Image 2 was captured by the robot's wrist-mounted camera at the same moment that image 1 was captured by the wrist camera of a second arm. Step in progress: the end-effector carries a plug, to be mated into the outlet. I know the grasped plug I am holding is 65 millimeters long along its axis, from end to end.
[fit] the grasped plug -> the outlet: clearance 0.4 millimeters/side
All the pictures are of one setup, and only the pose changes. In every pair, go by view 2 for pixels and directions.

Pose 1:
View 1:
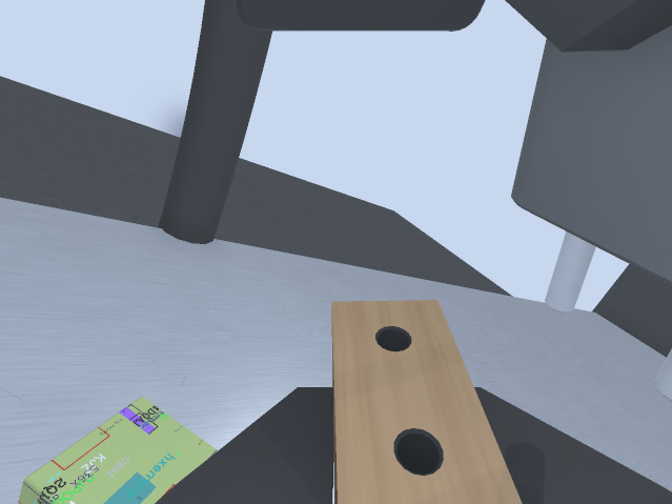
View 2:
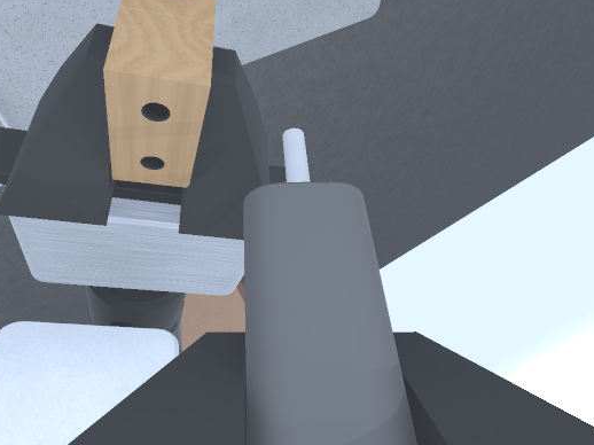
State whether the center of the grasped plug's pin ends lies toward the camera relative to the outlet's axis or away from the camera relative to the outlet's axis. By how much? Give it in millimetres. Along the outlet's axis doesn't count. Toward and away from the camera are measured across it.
Away, 1.0 mm

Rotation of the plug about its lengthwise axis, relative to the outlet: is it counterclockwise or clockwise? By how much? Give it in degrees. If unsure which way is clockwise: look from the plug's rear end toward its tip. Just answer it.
Counterclockwise, 14°

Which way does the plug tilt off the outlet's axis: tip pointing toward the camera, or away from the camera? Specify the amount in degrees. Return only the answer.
Away, 3°

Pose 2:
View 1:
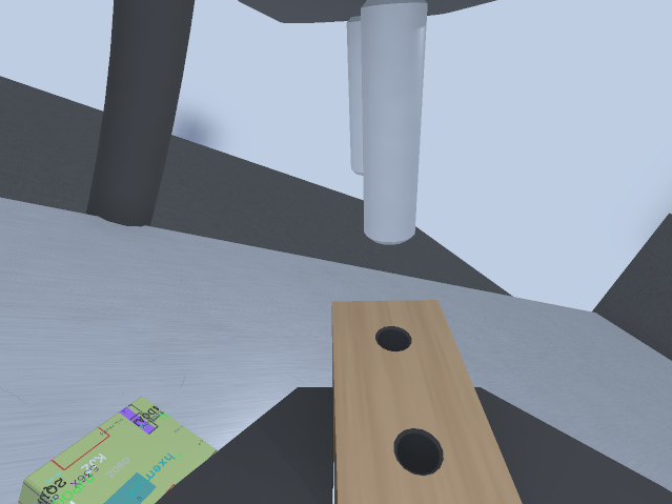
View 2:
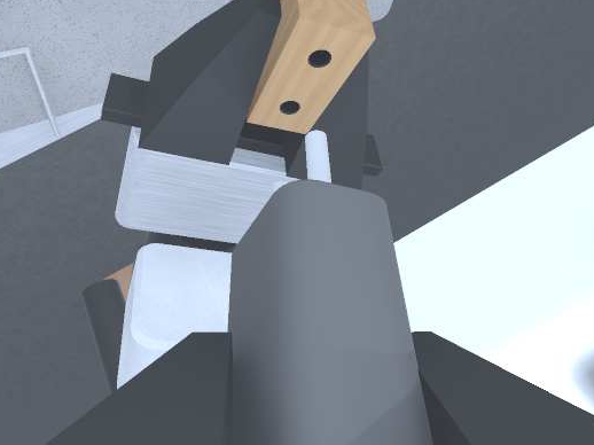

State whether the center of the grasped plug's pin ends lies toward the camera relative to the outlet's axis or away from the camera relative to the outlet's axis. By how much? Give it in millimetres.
Toward, 4.5 mm

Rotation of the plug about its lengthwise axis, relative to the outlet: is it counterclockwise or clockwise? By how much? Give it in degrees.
0°

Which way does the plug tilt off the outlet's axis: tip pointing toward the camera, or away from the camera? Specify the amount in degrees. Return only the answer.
Away, 3°

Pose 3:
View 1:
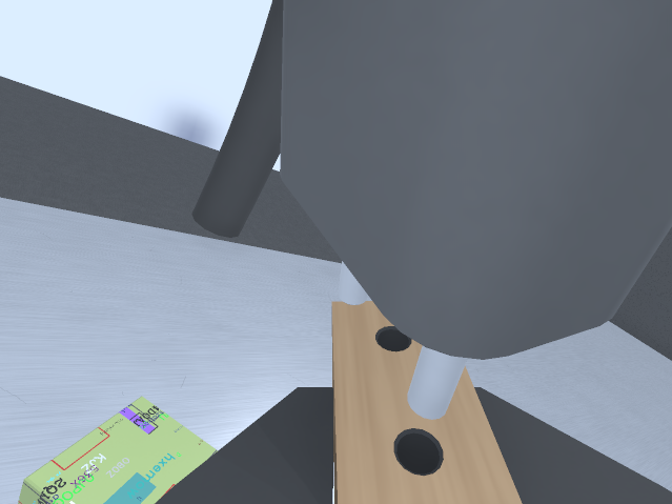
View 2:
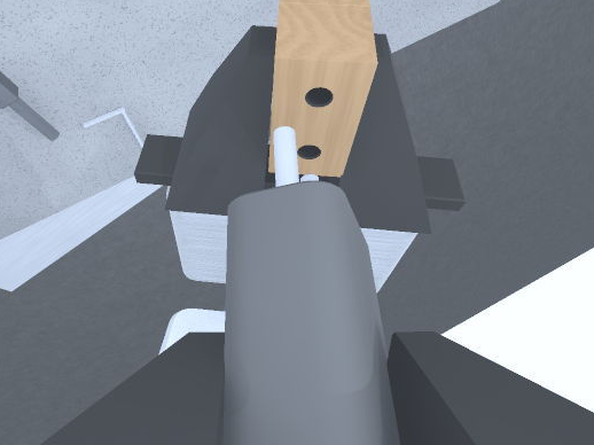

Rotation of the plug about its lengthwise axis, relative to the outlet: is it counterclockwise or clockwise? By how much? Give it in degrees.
Counterclockwise, 22°

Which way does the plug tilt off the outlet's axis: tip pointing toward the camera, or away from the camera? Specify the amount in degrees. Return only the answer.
Toward, 2°

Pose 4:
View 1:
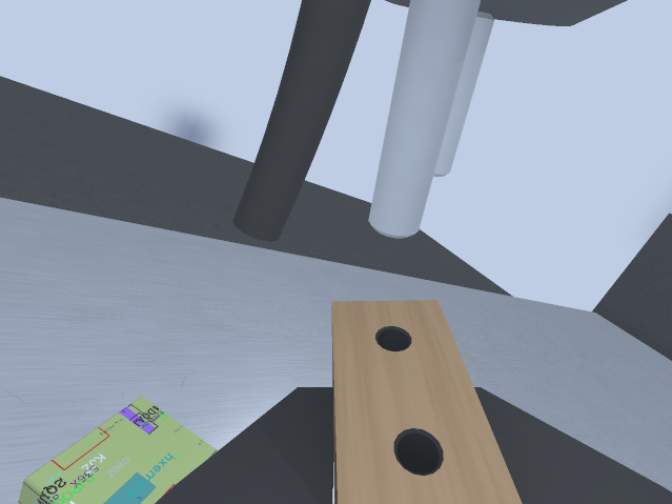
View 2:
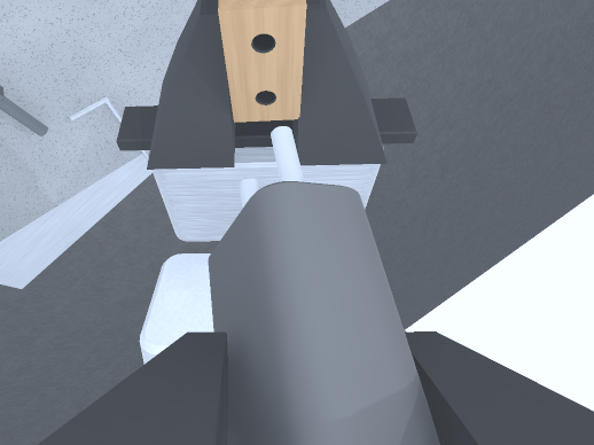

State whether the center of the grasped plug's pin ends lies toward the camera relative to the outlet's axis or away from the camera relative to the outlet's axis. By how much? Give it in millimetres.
Toward, 1.6 mm

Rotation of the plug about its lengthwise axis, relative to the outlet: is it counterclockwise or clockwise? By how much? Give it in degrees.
Clockwise, 24°

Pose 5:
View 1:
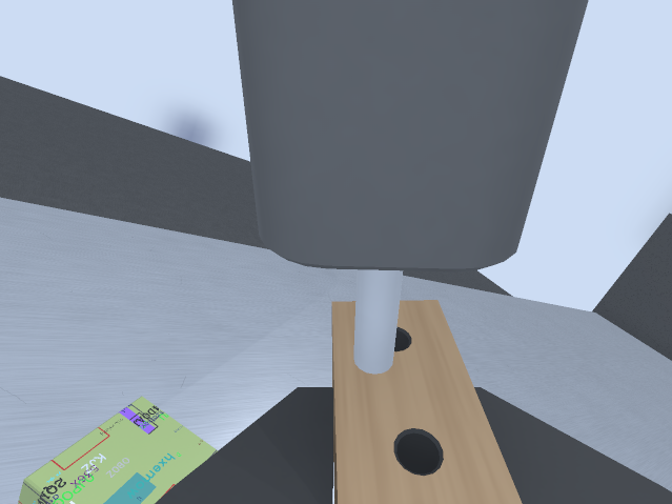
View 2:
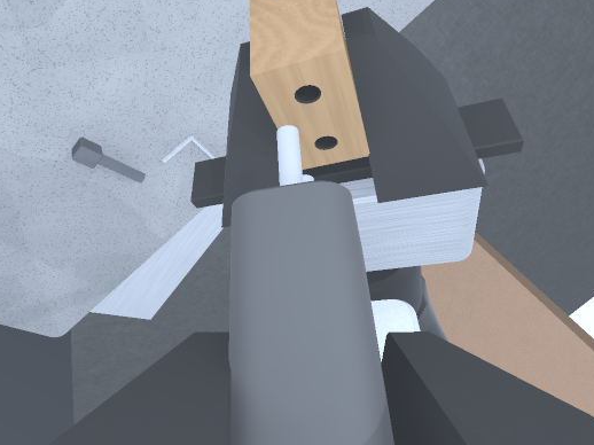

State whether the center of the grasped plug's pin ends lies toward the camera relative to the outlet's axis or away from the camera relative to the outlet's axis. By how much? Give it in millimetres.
Toward, 2.5 mm

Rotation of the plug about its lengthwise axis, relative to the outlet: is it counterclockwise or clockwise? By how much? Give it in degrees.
Clockwise, 4°

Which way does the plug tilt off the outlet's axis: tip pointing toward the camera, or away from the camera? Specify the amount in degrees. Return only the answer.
0°
